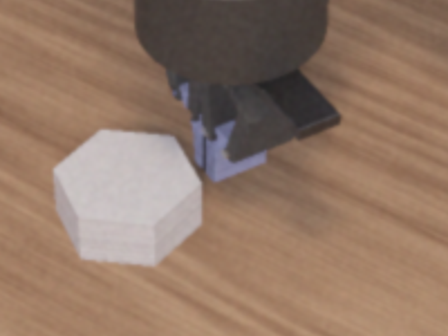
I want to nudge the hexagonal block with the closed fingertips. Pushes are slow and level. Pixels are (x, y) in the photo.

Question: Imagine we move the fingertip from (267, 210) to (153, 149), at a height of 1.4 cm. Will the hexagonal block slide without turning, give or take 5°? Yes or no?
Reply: No

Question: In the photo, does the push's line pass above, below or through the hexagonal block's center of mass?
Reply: Above it

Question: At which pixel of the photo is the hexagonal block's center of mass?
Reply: (127, 196)
